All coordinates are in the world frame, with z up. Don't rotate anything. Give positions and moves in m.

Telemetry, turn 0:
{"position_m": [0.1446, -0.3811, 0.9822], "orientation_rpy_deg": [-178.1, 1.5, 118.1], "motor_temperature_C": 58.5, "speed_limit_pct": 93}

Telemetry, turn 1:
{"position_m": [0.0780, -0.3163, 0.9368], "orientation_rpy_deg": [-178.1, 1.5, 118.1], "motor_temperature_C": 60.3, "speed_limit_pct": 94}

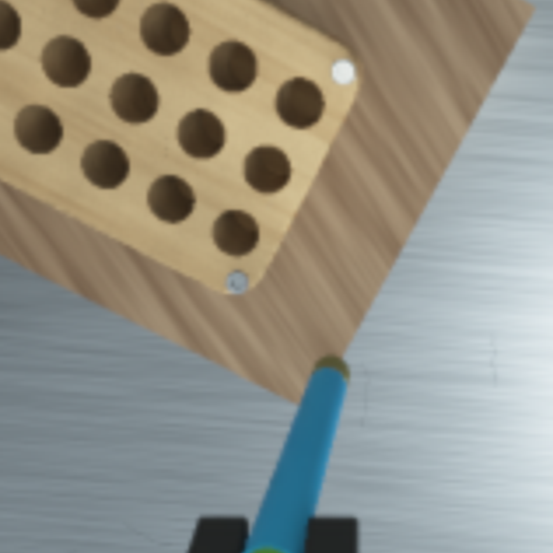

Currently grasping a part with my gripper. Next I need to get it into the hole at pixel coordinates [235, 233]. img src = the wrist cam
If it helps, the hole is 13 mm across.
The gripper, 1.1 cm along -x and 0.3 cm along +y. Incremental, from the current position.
[-0.0110, 0.0030, 0.0000]
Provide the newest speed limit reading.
94%
